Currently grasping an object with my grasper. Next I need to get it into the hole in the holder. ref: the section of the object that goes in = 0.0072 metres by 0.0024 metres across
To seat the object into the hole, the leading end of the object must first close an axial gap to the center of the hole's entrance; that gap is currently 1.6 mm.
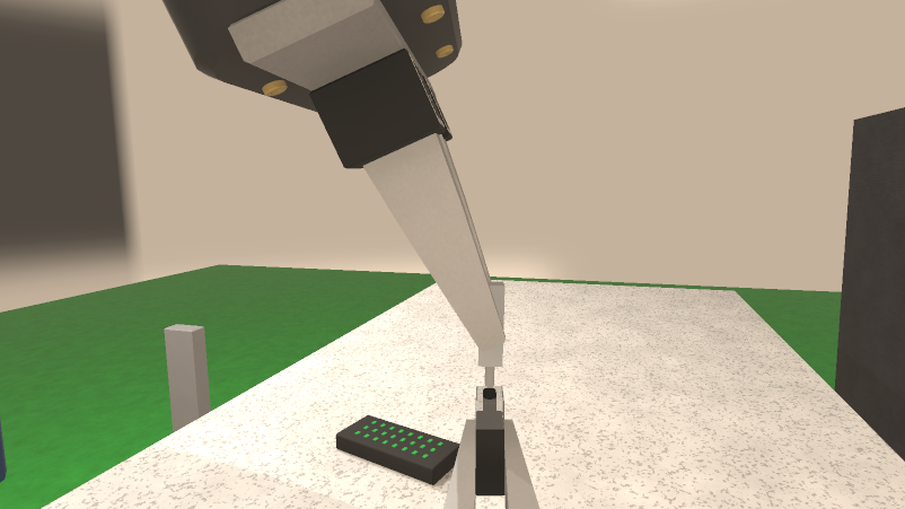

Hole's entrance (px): (489, 393)
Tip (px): (489, 383)
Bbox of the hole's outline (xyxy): [483, 387, 496, 399]
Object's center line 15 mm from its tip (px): (490, 326)
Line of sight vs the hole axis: 69°
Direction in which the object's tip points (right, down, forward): [-0.03, 1.00, 0.00]
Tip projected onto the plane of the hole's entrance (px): (489, 389)

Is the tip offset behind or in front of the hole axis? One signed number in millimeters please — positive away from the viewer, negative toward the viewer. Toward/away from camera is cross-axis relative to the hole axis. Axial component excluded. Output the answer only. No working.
2.9

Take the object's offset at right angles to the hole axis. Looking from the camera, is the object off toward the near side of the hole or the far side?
Far side

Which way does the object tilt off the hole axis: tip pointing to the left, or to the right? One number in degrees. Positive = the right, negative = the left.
-2

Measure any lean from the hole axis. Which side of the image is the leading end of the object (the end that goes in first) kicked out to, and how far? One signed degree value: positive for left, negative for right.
2°

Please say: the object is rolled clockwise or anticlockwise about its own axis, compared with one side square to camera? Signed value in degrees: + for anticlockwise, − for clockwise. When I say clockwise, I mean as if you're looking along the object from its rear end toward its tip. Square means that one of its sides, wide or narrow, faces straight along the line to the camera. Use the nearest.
2
